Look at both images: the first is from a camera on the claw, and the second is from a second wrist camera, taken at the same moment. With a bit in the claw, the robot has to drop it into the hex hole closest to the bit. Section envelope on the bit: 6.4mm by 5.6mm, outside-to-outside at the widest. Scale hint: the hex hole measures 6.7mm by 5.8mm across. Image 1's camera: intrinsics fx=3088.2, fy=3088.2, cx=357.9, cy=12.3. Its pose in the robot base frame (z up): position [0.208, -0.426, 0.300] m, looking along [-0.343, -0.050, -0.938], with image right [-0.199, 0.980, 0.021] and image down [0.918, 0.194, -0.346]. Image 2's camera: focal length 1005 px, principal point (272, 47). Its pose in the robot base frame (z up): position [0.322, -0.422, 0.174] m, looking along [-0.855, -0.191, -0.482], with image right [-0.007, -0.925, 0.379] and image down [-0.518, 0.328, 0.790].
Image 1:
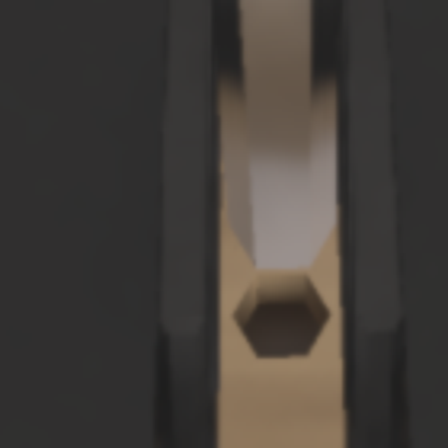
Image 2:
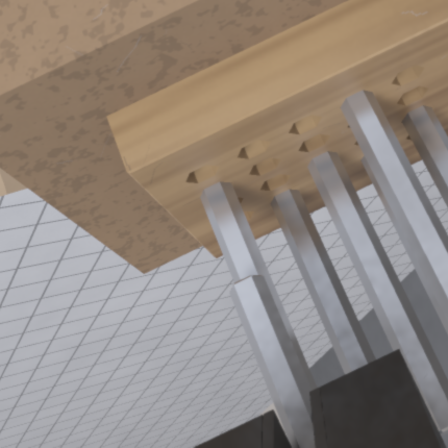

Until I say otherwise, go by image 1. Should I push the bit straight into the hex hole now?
Yes. It's lined up and straight, so slide it straight in.
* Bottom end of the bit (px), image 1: (282, 224)
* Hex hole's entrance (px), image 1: (281, 315)
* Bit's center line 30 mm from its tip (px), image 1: (277, 59)
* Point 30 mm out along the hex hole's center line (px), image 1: (280, 182)
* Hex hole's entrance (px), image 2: (202, 174)
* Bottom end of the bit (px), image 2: (245, 282)
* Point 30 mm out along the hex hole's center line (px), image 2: (265, 329)
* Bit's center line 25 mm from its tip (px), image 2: (304, 426)
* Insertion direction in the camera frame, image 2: [-0.38, -0.79, 0.48]
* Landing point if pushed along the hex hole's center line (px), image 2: (201, 174)
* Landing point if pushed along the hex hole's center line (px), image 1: (283, 315)
